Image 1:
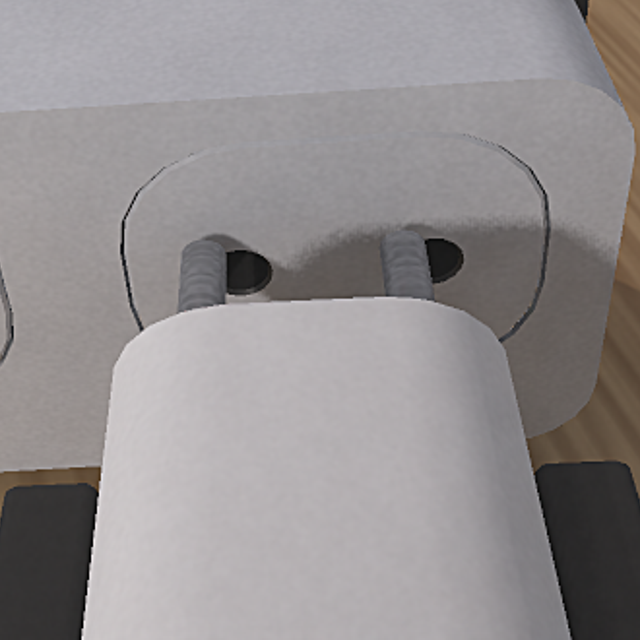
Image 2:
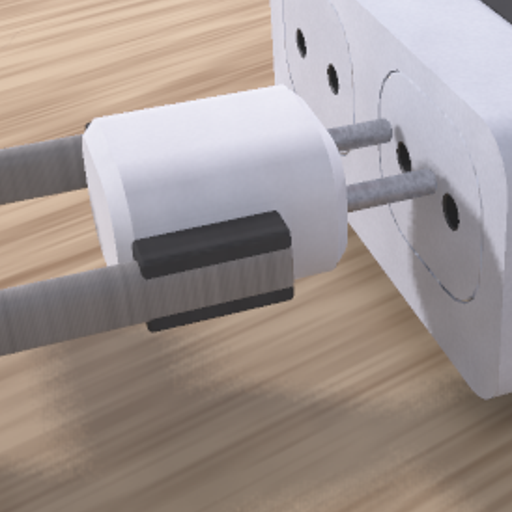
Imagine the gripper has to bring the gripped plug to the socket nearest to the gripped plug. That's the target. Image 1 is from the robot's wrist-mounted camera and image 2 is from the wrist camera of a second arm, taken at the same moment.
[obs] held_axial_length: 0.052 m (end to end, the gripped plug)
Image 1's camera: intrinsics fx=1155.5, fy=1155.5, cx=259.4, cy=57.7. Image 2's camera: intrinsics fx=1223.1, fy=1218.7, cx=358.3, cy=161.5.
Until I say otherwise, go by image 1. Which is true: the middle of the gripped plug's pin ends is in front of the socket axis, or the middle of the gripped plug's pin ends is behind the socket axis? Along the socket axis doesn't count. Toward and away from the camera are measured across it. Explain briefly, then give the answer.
Image 1: leading end at [302, 247], socket at [335, 267]
Image 2: leading end at [410, 154], socket at [426, 184]
Let g be the gap along the axis, d the offset away from image 1's camera, and s the offset to the right in image 1
s ≈ -3.0 mm
In image 1 it looks -2.2 mm out along the axis: 0.72 g + 0.69 d + 0.01 s = -2.2
In image 2 it looks -5.6 mm across the axis (down is positive): 0.86 d + 0.52 s = -5.6
Solving: g = 1.5 mm, d = -4.7 mm
=> In front
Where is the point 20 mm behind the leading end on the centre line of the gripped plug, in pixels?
[311, 422]
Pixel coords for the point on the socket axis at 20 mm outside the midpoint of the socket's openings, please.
[354, 438]
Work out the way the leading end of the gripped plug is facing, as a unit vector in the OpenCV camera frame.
[-0.01, -0.58, 0.81]
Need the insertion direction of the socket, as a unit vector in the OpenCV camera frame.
[-0.03, -0.58, 0.81]
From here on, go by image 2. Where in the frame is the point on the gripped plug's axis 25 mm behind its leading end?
[268, 183]
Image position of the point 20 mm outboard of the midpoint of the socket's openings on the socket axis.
[314, 209]
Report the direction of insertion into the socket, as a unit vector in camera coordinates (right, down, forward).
[0.93, -0.20, 0.31]
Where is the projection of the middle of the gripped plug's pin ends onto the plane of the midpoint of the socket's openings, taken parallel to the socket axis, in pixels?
[418, 152]
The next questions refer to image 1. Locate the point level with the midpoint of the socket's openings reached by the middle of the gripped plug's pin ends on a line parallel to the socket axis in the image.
[301, 236]
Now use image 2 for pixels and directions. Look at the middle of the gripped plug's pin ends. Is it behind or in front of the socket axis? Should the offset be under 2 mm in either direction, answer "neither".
neither
